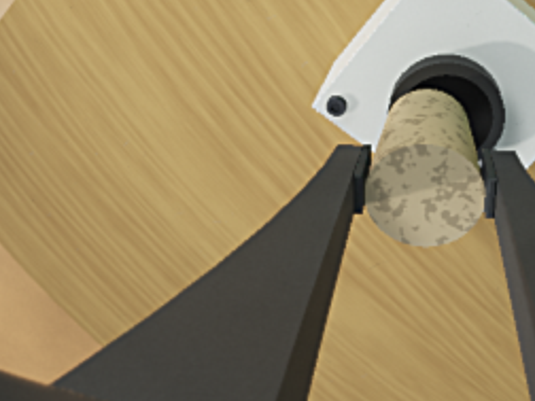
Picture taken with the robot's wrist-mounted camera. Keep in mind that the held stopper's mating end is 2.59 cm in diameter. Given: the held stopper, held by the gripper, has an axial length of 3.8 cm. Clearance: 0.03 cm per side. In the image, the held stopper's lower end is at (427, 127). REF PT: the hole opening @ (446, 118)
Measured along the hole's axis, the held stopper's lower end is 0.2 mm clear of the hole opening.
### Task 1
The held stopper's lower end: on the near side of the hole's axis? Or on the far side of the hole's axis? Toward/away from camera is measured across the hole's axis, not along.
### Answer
Far side
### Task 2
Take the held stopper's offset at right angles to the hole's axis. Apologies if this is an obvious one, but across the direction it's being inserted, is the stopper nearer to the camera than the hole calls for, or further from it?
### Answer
further
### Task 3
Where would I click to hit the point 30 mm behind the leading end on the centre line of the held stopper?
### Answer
(425, 180)
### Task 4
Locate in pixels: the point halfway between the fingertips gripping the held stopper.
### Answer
(425, 164)
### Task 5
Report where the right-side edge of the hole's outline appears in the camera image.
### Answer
(493, 118)
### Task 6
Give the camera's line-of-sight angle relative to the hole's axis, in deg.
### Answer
24°
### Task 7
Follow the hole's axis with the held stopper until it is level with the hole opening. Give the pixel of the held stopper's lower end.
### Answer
(427, 127)
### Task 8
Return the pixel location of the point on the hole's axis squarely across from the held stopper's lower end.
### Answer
(446, 118)
